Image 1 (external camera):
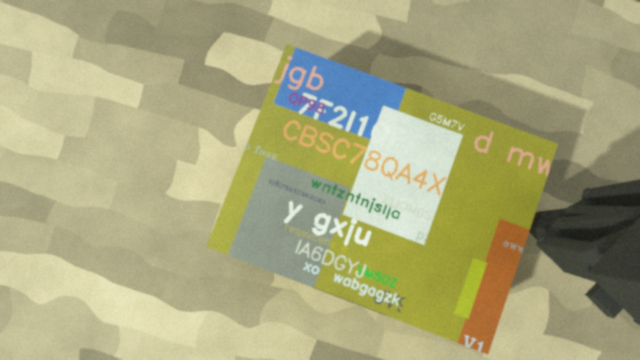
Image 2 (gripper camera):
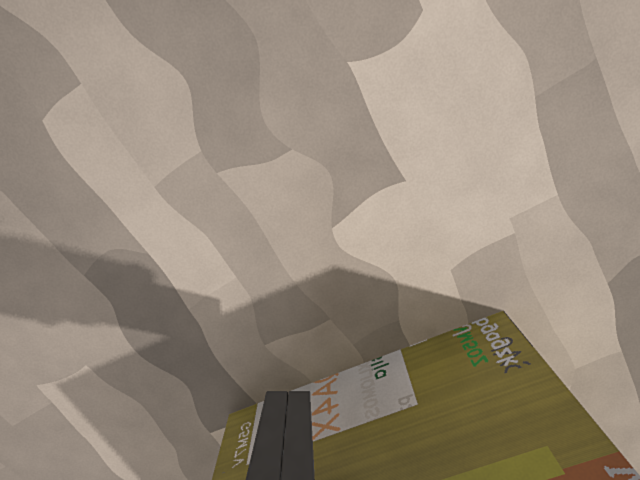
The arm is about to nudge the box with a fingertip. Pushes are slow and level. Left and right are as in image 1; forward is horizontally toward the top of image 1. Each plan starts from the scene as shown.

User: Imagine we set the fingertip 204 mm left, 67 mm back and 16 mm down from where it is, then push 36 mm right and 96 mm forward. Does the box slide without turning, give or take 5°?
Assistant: No

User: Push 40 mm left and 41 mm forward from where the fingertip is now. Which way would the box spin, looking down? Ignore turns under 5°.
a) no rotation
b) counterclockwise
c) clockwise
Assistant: b

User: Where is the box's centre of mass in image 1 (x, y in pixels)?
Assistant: [375, 198]

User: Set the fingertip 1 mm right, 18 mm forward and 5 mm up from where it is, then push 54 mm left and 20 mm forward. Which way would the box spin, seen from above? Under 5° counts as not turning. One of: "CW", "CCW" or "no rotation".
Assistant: CCW

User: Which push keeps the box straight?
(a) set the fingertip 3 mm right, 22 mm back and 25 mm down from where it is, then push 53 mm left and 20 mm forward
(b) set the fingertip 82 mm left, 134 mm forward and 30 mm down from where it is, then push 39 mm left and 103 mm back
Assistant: (a)

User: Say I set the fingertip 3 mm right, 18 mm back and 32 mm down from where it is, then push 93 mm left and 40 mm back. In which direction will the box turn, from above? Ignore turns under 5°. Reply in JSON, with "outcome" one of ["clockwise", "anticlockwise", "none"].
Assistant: {"outcome": "clockwise"}

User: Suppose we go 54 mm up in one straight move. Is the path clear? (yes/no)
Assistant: yes

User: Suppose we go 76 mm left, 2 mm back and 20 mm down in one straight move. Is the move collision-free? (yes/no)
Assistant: no

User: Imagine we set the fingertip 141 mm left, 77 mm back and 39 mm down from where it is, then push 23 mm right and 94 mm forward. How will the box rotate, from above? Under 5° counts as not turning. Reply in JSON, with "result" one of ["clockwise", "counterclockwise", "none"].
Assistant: {"result": "none"}

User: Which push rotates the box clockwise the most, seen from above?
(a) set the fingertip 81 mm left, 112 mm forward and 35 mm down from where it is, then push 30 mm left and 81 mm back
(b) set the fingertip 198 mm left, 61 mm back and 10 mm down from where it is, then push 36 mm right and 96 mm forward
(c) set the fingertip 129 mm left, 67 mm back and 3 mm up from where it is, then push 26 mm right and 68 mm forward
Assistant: (b)
